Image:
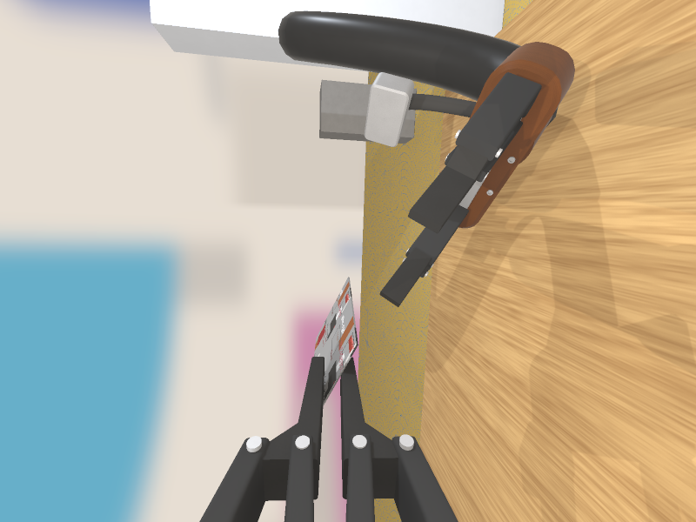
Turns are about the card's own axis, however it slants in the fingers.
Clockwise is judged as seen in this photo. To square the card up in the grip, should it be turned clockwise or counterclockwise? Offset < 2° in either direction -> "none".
Counterclockwise
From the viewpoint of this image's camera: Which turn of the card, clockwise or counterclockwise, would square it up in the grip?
Counterclockwise
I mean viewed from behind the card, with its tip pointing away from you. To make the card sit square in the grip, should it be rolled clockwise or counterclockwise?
Counterclockwise
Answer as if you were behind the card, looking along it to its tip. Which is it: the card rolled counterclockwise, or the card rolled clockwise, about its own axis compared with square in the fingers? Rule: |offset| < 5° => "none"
Clockwise
